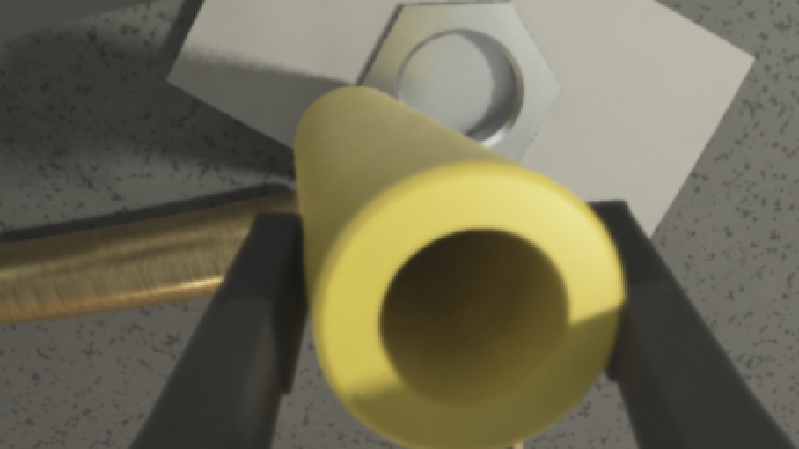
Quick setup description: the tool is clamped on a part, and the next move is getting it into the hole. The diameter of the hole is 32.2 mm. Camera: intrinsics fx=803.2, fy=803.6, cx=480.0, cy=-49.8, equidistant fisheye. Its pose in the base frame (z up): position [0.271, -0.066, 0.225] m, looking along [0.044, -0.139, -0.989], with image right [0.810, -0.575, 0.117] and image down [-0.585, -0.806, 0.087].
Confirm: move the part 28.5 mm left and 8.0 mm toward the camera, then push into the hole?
Not yet. That move goes the wrong way. Tilt the part's back end 8° left and 11° away from the camera, pivoting on its tip. Move the part 28.5 mm right and 8.0 mm toward the camera. Then guide it straight in.
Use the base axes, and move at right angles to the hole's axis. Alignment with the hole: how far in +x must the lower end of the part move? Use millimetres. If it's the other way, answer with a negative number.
28.6
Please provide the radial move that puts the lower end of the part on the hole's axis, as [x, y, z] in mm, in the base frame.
[28.6, -7.7, 0.0]
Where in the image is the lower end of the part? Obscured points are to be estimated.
[356, 147]
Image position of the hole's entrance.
[459, 93]
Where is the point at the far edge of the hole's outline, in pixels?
[464, 149]
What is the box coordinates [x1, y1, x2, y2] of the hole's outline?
[400, 35, 517, 149]
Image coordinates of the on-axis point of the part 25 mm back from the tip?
[365, 162]
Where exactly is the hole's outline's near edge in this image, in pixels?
[454, 35]
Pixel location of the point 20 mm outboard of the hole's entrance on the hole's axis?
[467, 114]
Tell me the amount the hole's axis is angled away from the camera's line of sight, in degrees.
16°
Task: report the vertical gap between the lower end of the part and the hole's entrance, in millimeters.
13.4 mm
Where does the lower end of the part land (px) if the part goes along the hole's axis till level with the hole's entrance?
[357, 131]
